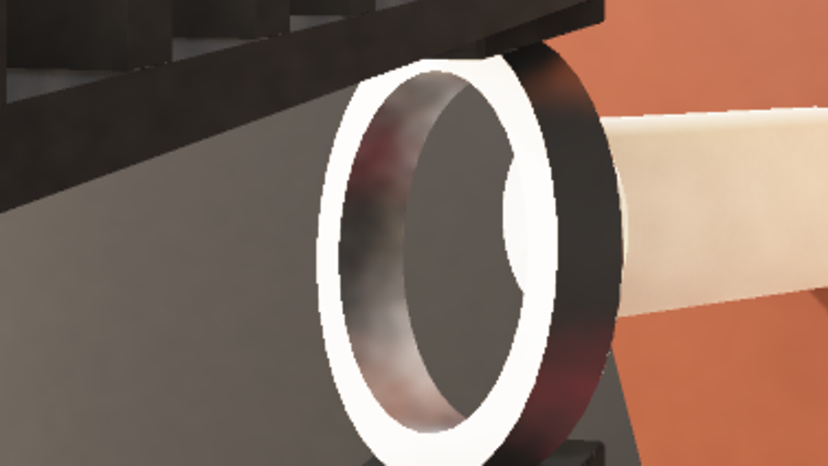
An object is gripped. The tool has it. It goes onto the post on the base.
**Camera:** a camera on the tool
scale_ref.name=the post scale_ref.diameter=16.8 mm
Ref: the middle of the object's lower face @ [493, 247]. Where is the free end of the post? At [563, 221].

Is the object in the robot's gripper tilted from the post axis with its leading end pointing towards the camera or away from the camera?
towards

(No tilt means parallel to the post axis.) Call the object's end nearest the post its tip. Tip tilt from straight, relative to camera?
3° toward the camera.

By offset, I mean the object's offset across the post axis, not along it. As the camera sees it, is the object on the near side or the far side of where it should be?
the near side

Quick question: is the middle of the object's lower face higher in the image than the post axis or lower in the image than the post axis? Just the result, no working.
lower

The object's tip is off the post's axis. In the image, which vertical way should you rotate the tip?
Up

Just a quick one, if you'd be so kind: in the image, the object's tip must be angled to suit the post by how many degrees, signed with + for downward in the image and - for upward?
-4°

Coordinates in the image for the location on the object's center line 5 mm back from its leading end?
[437, 248]

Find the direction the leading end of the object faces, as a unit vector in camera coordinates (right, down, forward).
[0.77, 0.12, 0.63]

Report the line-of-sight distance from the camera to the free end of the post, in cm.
16.0 cm

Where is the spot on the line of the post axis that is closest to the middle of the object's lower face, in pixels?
[452, 232]

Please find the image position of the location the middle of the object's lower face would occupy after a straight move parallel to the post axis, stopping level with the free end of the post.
[604, 235]
